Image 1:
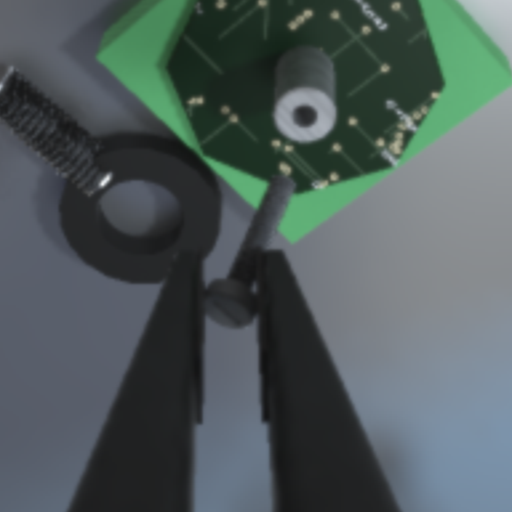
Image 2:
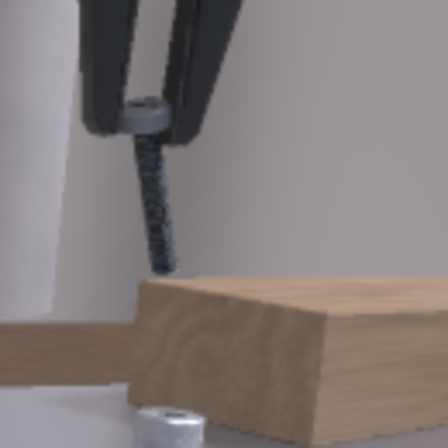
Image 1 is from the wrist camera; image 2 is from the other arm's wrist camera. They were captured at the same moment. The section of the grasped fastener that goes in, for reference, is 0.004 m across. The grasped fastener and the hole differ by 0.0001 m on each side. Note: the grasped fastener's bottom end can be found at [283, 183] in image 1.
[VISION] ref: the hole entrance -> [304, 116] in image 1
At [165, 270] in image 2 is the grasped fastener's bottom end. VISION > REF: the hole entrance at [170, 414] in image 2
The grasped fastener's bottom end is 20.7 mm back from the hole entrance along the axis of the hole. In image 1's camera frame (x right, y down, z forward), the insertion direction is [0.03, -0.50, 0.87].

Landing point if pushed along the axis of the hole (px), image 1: [285, 117]

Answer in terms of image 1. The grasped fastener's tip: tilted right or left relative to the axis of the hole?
Right

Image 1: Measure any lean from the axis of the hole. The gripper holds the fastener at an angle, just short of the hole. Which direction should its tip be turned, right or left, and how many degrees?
Left, 17 degrees

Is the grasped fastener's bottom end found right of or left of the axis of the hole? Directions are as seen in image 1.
Left

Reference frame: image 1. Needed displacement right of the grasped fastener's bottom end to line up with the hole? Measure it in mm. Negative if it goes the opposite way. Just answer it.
3.1
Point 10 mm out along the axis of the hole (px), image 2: [178, 345]

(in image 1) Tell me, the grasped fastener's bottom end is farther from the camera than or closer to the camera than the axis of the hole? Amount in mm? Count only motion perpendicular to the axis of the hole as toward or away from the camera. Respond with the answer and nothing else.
0.4 mm farther
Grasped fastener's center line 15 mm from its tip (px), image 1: [250, 258]

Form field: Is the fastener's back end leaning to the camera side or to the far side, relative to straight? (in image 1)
The back end leans 17° to the far side.
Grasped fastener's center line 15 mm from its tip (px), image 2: [151, 171]
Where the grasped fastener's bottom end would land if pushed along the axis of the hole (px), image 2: [150, 413]
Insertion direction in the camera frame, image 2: [-0.10, 0.98, 0.16]

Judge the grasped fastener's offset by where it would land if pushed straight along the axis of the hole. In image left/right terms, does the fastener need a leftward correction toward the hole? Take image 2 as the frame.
No
